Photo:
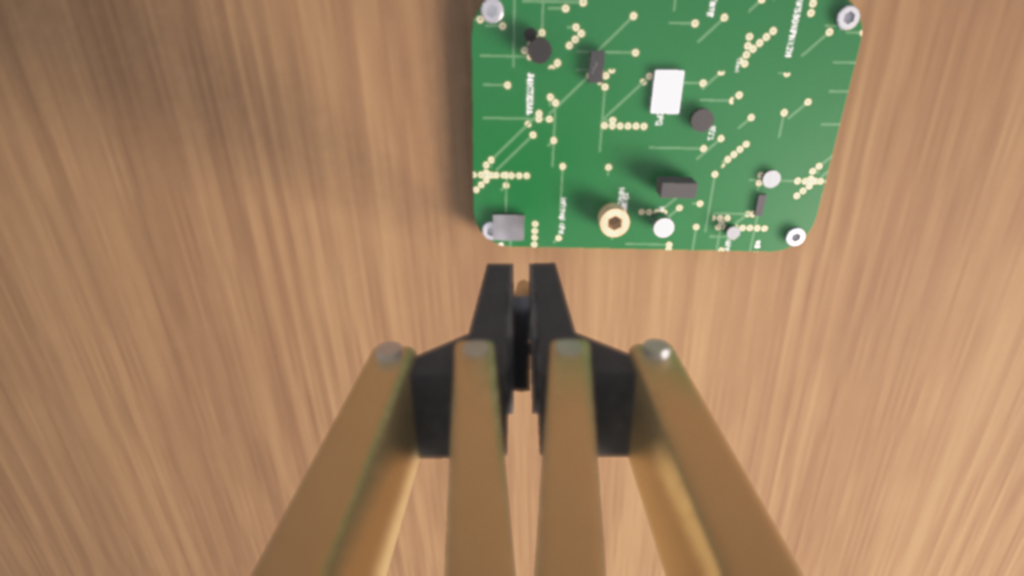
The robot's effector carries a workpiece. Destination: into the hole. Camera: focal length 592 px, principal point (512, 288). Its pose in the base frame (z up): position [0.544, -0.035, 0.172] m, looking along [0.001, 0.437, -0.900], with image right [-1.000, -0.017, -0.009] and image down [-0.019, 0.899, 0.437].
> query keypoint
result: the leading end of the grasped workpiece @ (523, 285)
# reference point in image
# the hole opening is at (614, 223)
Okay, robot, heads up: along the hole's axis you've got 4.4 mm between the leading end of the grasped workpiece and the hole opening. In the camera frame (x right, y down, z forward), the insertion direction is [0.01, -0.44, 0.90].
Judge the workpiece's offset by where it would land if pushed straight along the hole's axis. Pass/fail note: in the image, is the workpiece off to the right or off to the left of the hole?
Off to the left
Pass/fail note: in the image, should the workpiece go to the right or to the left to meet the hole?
To the right
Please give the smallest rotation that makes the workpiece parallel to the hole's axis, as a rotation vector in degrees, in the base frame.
[-21, -2, 0]
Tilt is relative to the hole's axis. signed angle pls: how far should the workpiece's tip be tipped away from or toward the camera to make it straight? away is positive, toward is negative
-21.1°
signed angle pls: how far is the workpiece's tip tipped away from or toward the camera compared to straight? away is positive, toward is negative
+21.1°
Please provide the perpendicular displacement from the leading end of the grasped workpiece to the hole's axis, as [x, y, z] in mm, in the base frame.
[-25.7, -18.3, 0.0]
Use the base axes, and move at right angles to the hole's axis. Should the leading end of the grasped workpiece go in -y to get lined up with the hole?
Yes
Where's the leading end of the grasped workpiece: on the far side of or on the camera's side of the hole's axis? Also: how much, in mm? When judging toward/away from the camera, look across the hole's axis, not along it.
12 mm to the far side
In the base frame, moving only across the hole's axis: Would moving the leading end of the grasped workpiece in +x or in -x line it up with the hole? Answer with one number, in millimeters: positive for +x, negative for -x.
-26
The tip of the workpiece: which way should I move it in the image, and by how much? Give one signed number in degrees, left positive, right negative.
-3.4°
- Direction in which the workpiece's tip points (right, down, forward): [0.03, -0.08, 1.00]
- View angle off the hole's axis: 21.6 degrees
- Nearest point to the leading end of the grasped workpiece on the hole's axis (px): (617, 228)
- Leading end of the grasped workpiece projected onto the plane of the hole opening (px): (523, 279)
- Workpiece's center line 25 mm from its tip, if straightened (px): (524, 328)
